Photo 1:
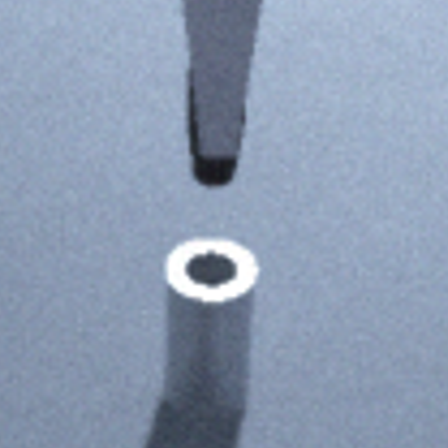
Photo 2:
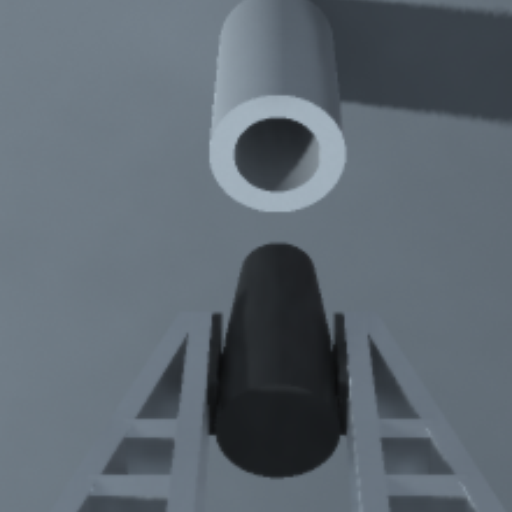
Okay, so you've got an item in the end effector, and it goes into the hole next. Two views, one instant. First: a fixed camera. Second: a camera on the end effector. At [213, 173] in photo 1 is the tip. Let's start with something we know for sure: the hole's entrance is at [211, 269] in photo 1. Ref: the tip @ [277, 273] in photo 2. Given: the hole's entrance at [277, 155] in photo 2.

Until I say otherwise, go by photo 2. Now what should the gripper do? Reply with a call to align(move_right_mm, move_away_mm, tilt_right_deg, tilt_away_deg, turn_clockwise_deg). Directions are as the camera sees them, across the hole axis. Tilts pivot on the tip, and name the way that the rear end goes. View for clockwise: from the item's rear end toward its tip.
align(0.0, -0.3, 0, 0, 0)
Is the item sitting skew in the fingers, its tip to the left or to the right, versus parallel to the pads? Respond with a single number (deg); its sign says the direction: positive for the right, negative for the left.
0.0
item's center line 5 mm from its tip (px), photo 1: [214, 159]
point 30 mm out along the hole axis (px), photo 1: [214, 185]
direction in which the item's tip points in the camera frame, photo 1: [-0.07, 0.80, 0.59]
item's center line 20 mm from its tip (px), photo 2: [277, 363]
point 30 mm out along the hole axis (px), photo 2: [278, 255]
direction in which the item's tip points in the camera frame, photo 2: [0.00, -0.45, 0.89]
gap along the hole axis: 3.40 cm
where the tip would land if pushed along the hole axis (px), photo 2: [277, 156]
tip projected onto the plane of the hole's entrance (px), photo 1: [210, 269]
